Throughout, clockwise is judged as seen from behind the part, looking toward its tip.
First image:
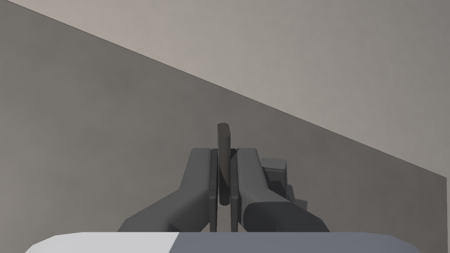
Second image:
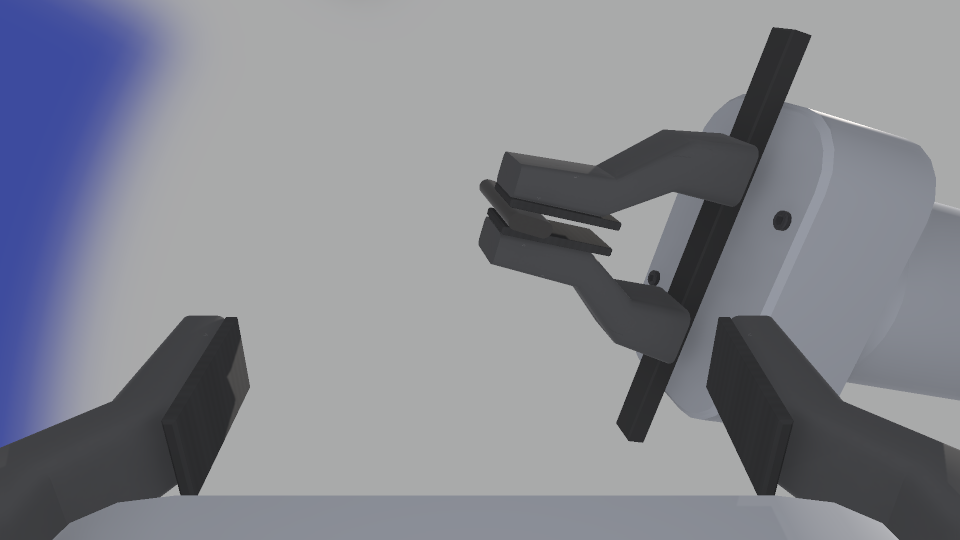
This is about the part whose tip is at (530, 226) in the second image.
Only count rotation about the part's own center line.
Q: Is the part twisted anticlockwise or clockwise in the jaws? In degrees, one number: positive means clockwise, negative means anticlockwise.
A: -4
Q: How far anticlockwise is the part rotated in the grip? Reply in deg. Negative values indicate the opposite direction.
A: +4
